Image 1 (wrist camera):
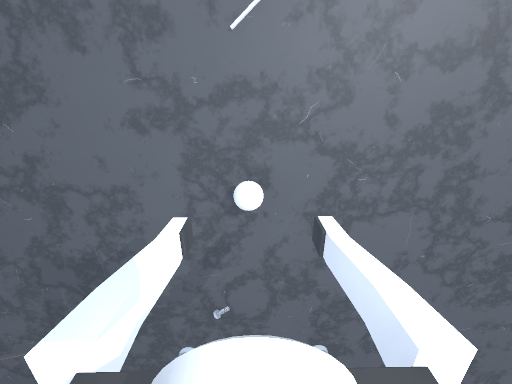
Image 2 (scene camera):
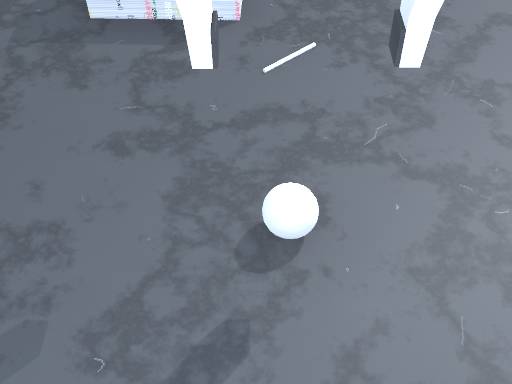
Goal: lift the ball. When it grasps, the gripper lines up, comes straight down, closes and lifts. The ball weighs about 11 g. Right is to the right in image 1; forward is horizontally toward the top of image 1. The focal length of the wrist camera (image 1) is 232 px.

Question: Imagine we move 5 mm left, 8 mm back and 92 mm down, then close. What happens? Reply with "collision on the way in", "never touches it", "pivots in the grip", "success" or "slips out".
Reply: success

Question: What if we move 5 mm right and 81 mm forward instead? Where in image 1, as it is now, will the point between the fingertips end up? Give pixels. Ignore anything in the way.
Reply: [260, 100]

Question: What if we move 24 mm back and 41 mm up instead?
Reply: [253, 304]

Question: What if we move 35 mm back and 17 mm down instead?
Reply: [253, 255]

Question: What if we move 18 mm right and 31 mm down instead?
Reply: [275, 208]

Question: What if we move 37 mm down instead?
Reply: [252, 205]

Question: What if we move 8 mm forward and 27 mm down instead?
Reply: [252, 202]

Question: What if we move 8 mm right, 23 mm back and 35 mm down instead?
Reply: [262, 230]
